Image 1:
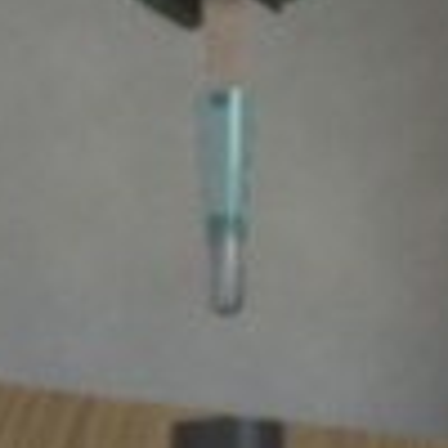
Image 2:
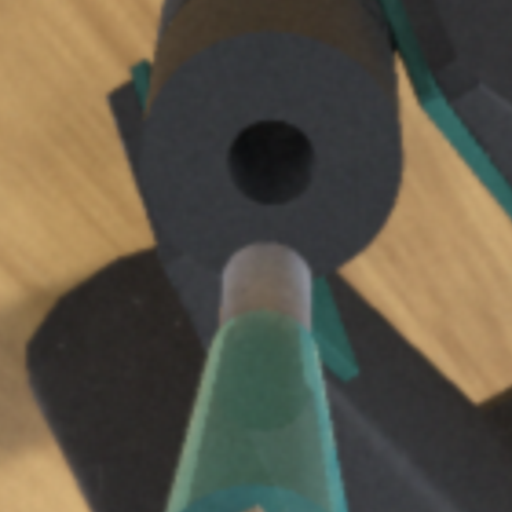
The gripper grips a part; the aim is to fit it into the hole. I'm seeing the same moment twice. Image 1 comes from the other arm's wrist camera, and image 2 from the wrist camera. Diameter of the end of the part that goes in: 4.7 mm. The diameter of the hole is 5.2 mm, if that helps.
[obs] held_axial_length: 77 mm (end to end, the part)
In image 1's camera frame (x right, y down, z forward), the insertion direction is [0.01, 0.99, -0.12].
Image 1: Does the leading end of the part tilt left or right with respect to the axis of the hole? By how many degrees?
0°

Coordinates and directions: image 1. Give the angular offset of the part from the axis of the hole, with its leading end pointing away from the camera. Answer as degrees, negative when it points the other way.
0

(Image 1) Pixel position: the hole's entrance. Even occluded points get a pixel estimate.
[228, 423]

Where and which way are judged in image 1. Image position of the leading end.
[226, 312]

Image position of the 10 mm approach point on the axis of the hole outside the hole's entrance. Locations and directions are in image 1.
[227, 350]

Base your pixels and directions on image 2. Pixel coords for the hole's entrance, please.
[271, 162]

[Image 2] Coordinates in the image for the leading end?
[267, 274]

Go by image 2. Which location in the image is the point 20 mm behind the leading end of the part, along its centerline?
[260, 453]

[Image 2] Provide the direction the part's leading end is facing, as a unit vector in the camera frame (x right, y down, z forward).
[0.00, -0.60, 0.80]

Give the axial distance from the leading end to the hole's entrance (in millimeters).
15 mm

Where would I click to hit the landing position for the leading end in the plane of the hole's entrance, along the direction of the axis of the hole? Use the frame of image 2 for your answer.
[271, 164]

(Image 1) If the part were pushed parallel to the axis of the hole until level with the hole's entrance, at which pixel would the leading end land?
[227, 423]
